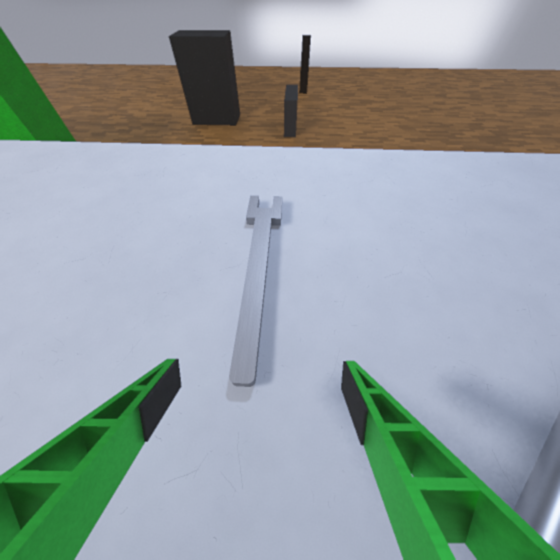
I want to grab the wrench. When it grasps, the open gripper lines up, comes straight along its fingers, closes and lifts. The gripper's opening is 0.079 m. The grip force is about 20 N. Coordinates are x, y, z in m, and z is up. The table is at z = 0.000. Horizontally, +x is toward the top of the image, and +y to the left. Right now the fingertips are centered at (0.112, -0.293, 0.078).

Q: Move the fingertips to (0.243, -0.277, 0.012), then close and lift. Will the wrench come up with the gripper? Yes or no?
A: Yes

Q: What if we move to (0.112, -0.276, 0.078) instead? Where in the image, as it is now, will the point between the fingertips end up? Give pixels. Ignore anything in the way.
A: (227, 373)

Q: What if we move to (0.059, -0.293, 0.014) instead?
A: (264, 496)

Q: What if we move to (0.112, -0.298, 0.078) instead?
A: (272, 373)

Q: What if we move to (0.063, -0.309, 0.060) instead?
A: (295, 503)

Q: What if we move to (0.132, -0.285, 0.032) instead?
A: (255, 361)

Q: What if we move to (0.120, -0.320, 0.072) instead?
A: (314, 359)

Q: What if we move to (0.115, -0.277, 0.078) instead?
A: (230, 365)
